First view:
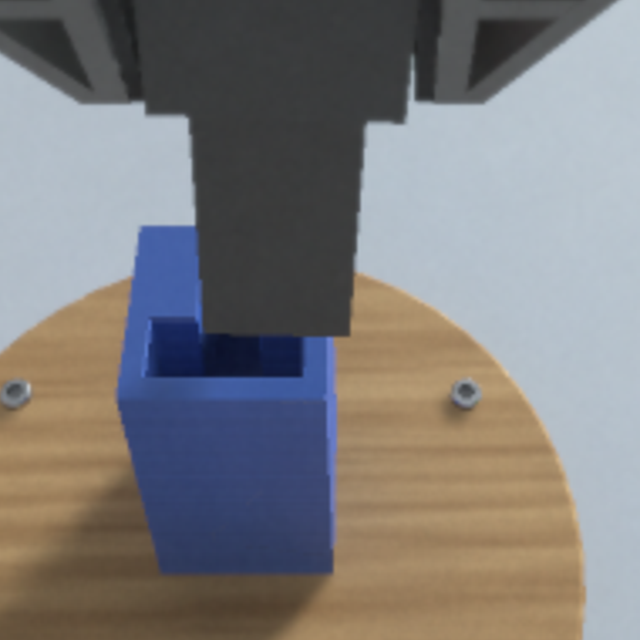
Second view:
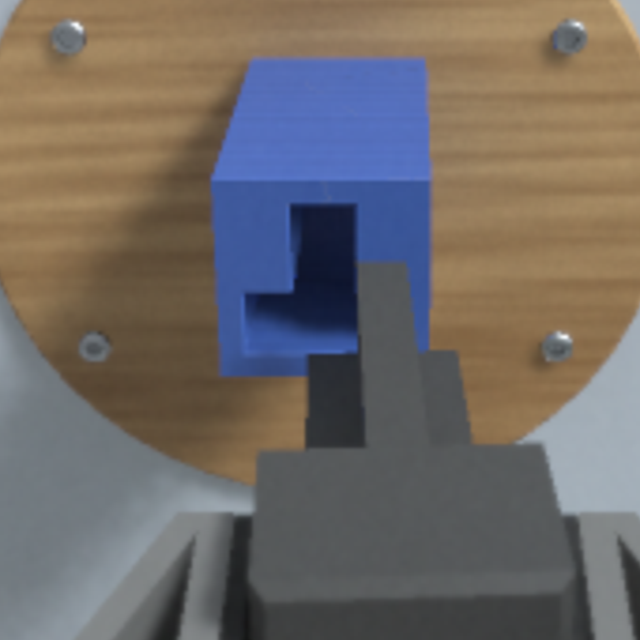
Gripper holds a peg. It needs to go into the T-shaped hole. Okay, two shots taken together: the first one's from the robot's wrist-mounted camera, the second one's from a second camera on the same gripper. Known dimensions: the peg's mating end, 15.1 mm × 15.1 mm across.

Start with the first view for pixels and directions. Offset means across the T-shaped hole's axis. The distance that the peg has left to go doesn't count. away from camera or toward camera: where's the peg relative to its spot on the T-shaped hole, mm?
toward camera, 2.3 mm
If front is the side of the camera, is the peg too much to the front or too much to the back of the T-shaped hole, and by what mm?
Too much to the front, 2.3 mm.
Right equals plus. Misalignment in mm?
6.0 mm
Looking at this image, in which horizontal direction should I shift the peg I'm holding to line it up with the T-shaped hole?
To the left.
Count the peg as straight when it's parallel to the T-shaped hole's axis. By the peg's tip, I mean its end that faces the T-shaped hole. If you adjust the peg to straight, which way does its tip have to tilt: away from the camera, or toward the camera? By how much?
Toward the camera, 2 degrees
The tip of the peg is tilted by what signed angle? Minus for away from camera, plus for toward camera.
-2°
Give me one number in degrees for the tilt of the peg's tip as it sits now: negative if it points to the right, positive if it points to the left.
+3°
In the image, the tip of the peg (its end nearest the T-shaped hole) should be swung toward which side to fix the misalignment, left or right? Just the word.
right
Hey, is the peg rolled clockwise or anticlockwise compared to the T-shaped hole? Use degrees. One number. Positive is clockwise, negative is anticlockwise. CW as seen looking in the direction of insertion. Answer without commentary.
0
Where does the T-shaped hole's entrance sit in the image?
(228, 307)
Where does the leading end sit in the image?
(279, 277)
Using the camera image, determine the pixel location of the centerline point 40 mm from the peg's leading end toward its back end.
(281, 26)
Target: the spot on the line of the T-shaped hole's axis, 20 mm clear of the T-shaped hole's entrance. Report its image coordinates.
(213, 200)
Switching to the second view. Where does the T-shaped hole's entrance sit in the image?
(323, 280)
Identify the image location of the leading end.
(381, 326)
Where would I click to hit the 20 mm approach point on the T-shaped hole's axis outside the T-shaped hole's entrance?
(312, 368)
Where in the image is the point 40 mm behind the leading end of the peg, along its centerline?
(400, 563)
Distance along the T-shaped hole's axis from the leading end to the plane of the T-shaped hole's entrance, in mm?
8.2 mm
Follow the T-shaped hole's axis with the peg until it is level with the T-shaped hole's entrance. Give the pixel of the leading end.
(382, 292)
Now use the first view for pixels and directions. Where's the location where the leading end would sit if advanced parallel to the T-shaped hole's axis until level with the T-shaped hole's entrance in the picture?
(283, 318)
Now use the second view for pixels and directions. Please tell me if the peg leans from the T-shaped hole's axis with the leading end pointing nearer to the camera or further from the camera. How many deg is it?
Nearer, 1°
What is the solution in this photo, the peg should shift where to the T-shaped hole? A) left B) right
A
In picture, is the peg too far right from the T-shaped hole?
Yes
